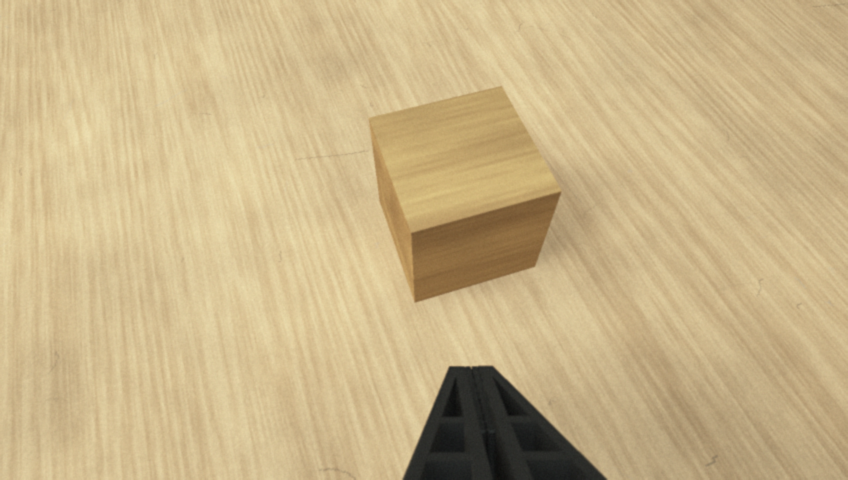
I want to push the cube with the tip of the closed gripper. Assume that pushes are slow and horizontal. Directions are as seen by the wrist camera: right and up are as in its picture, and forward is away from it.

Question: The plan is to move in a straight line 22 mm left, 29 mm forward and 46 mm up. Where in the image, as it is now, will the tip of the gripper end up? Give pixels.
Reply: (383, 188)

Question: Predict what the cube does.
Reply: It slides, and turns clockwise by about 45° (seen from above).

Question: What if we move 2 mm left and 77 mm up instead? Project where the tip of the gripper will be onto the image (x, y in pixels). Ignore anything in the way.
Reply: (460, 37)

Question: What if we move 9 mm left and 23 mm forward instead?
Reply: (430, 361)

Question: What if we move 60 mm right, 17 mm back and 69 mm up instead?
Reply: (793, 49)
